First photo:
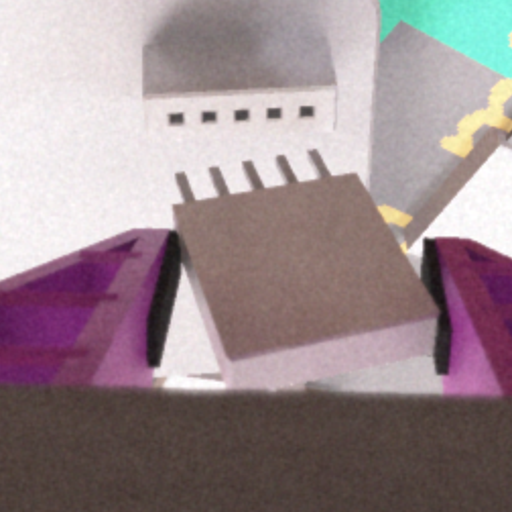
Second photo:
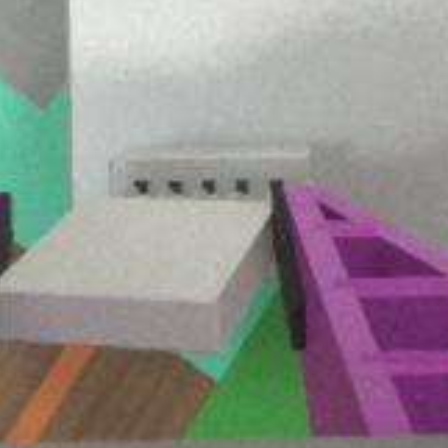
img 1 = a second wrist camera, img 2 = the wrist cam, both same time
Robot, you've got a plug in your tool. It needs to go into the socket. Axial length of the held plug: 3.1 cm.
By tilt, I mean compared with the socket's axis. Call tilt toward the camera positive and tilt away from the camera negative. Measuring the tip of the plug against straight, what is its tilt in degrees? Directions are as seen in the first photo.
-11°
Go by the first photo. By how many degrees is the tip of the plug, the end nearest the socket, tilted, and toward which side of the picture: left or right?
11° to the left
